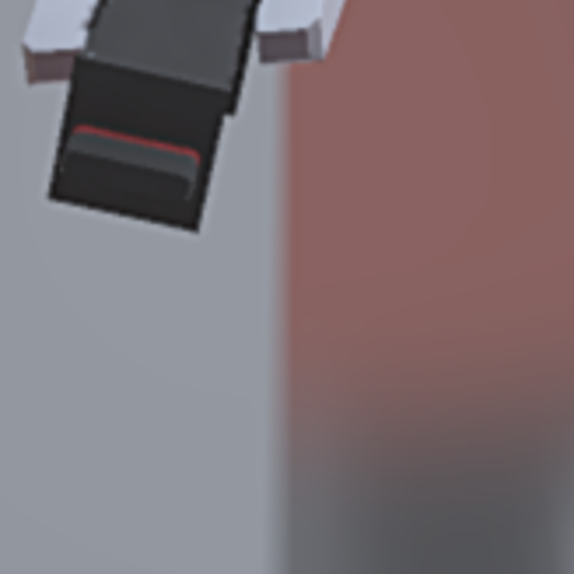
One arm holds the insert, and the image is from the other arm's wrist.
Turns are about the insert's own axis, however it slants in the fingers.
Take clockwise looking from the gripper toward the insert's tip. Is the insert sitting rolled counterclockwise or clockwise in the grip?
counterclockwise

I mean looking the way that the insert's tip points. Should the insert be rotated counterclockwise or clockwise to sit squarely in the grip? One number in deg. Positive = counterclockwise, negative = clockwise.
-18
